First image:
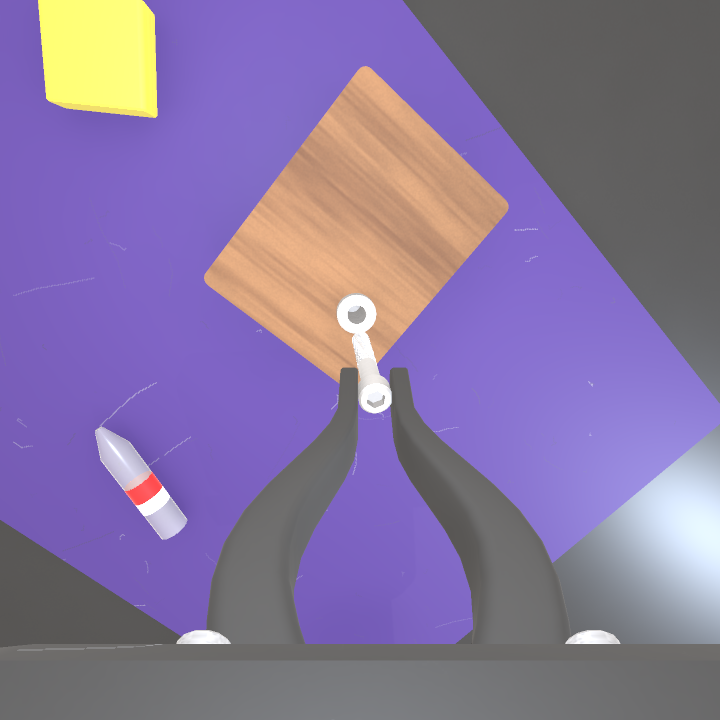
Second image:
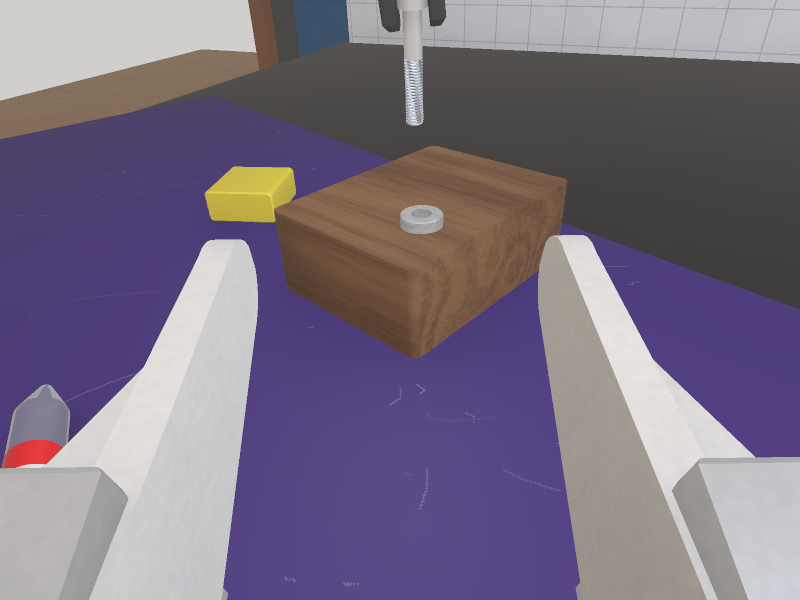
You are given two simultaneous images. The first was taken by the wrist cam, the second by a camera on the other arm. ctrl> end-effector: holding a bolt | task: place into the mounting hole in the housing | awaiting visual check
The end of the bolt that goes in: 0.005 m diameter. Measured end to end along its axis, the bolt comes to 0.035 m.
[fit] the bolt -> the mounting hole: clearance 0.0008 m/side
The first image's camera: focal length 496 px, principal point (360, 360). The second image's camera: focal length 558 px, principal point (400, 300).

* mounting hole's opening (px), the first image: (356, 314)
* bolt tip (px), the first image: (360, 339)
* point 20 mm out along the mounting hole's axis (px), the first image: (362, 327)
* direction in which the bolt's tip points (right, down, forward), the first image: [-0.10, -0.43, 0.90]
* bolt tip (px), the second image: (414, 122)
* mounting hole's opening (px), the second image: (421, 213)
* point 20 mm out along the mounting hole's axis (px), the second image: (420, 150)
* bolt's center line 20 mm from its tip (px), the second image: (413, 48)
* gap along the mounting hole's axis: 28.7 mm
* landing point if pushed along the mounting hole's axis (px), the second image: (416, 215)
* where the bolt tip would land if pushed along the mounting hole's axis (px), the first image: (352, 318)
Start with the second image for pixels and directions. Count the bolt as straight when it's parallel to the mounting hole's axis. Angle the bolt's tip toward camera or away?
toward
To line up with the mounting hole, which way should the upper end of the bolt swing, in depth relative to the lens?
Away from the lens
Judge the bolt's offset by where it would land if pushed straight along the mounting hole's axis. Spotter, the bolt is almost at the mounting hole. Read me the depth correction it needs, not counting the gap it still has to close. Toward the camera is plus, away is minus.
-1.2 mm
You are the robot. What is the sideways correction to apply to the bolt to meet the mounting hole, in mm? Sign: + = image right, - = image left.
+1.5 mm
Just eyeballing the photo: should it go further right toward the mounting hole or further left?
It should go further right.
